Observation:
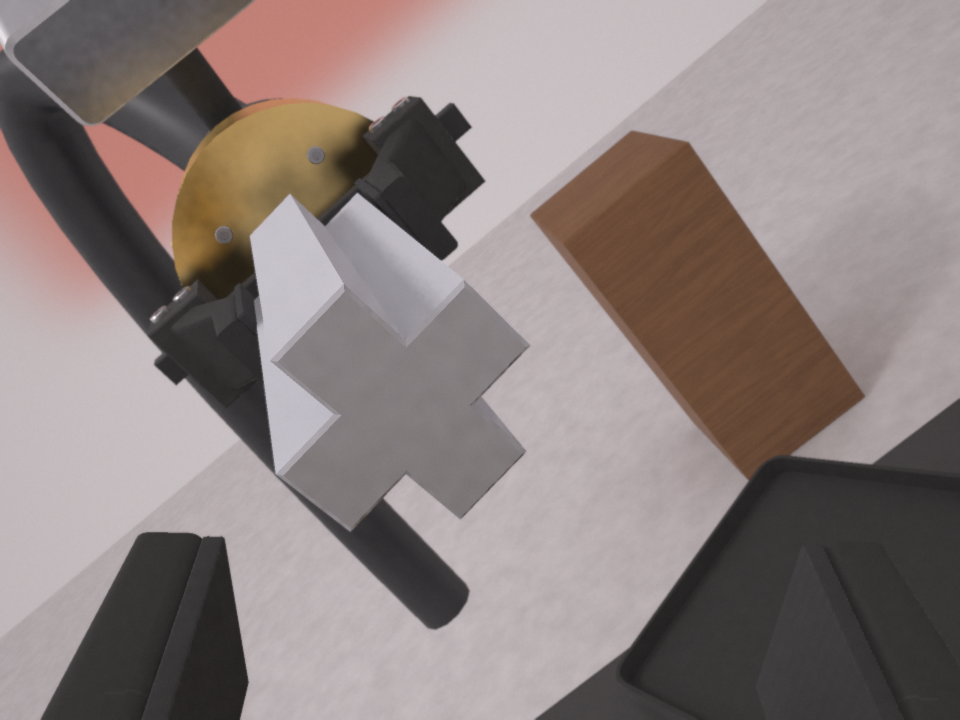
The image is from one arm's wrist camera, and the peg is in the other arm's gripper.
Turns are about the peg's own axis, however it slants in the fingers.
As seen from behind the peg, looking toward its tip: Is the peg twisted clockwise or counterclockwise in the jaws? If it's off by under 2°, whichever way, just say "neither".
clockwise
